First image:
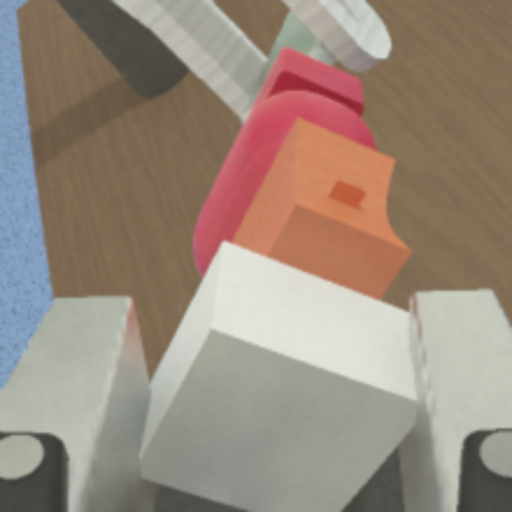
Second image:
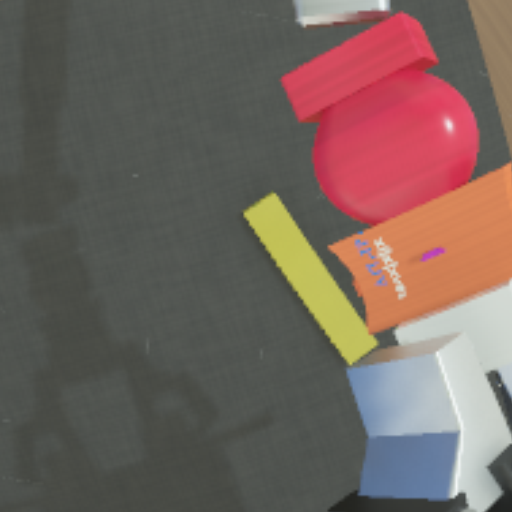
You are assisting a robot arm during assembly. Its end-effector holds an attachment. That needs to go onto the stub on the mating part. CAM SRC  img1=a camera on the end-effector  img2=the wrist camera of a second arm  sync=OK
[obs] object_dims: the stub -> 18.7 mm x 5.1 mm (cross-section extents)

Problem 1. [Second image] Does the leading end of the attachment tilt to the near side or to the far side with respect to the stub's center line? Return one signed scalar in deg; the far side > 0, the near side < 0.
0
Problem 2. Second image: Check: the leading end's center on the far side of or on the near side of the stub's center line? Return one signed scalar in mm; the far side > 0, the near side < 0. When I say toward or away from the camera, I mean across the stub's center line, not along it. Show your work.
The second image: leading end at [350, 49], stub at [344, 23]
The first image: leading end at [286, 133], stub at [280, 108]
Let g be the gap along the axis, d the offset away from the second image's camera, and s the offset to the right in the second image
s ≈ 0.8 mm
In the second image it looks 5.1 mm out along the axis: 0.95 g + 0.3 d = 5.1
In the first image it looks 2.3 mm across the axis (right is positive): 0.89 d + 0.45 s = 2.3
Solving: g = 4.7 mm, d = 2.2 mm
Answer: 2.2
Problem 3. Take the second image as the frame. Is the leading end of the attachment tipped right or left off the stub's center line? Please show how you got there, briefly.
Leading end at [350, 49]
50 mm back along its center line: [458, 287]
If it were straight, that would be at [377, 309]
The difference has a component of 83.4 px right
At about 5.35 px/mm, that's 83.4 / 5.35 = 15.6 mm
Its rear end leans asin(15.6 / 50) = 18° that way, so its leading end points left
Answer: left
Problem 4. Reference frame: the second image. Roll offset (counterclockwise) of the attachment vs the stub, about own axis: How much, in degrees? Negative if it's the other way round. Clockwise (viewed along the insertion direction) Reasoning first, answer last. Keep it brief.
Across its leading end, its midline runs from [293, 80] to [411, 16]
Matched to the stub, that would run from [286, 76] to [413, 22]
So it's rolled about 21° counterclockwise
Answer: 21
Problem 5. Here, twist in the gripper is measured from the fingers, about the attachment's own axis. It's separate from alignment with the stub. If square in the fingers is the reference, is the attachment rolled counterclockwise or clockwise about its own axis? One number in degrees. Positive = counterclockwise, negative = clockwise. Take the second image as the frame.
-27
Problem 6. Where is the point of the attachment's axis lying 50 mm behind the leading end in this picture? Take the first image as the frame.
[277, 344]
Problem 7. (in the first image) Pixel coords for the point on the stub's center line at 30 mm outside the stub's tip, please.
[226, 241]
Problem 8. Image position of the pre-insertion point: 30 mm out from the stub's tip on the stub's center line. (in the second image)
[359, 179]
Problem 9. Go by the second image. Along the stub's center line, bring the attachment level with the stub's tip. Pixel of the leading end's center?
[348, 26]
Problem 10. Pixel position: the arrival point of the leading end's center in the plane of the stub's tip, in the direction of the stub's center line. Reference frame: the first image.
[292, 115]
